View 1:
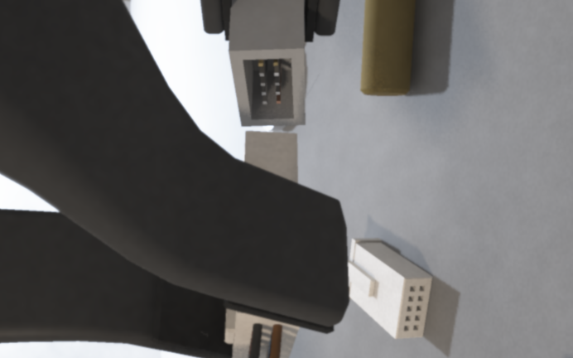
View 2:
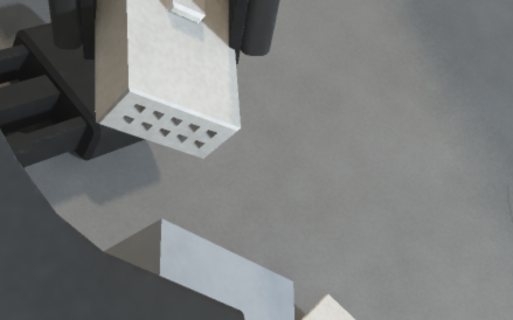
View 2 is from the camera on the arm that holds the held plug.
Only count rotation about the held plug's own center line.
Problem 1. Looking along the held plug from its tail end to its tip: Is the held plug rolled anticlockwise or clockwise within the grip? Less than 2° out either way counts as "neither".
Anticlockwise
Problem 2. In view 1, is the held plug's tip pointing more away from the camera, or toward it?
Away
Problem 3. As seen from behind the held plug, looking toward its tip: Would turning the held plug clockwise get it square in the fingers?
Yes
